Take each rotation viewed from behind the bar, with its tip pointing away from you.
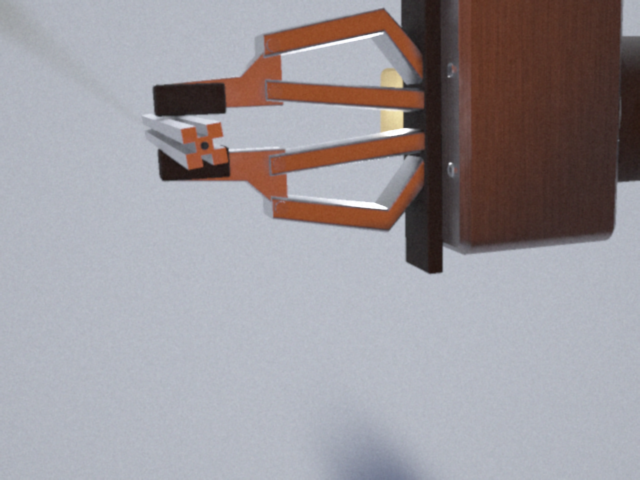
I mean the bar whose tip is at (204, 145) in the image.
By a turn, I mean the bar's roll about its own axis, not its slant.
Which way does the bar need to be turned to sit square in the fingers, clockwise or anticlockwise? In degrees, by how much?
anticlockwise, 7.0°
